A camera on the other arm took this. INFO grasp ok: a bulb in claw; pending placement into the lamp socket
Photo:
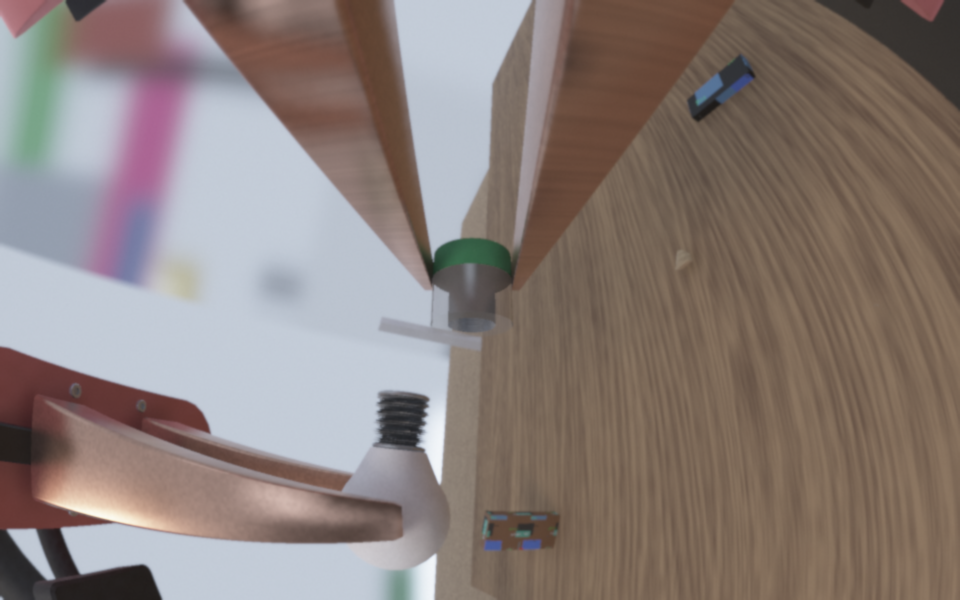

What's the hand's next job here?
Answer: Tilt the bulb's tail end 3° right, pivoting on its leading end. Move the bulb 18.4 mm right and 15.9 mm away from the camera. Then push it straight in.
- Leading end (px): (403, 395)
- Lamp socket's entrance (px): (471, 325)
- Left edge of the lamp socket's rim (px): (447, 324)
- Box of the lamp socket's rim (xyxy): [447, 317, 495, 332]
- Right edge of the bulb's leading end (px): (430, 397)
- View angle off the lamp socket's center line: 72°
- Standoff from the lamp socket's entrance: 24.3 mm
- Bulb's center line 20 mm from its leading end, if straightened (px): (401, 473)
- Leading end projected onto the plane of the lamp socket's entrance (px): (408, 305)
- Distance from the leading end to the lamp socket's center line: 24.3 mm
